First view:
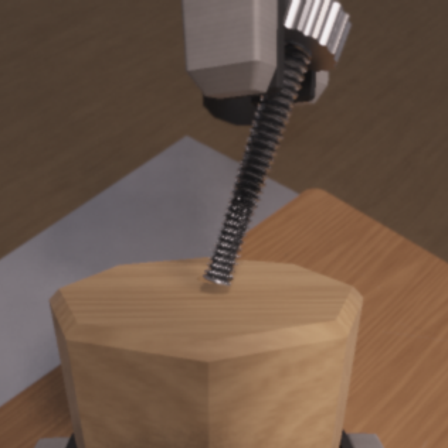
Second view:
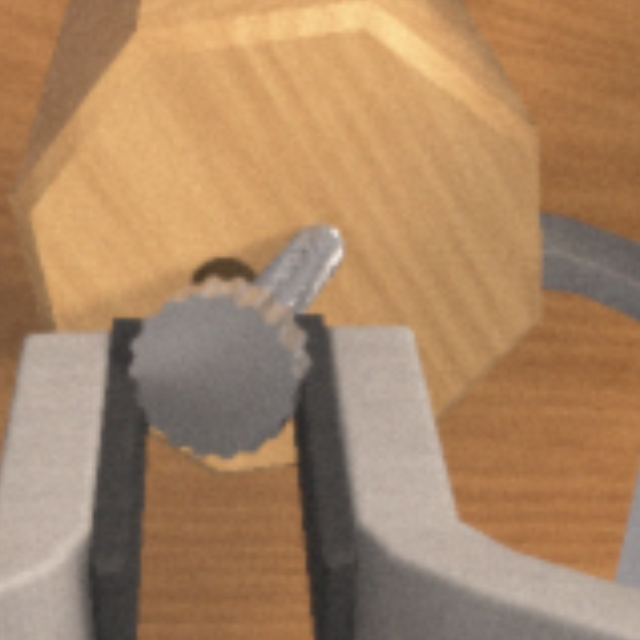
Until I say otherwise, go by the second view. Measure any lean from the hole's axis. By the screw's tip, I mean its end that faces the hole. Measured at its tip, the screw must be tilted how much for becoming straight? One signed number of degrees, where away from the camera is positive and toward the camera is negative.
-15.2°
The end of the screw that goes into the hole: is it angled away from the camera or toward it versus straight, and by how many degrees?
Away from the camera, 15.2°
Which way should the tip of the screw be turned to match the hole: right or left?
Left
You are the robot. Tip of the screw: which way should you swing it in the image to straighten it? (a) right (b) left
b
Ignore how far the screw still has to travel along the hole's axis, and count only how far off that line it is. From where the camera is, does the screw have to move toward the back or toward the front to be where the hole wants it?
back
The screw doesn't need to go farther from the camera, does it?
Yes, it does.
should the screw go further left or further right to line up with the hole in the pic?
further left
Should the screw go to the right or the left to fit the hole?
It should go to the left.
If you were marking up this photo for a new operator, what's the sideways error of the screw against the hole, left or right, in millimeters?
Right, 7.6 mm
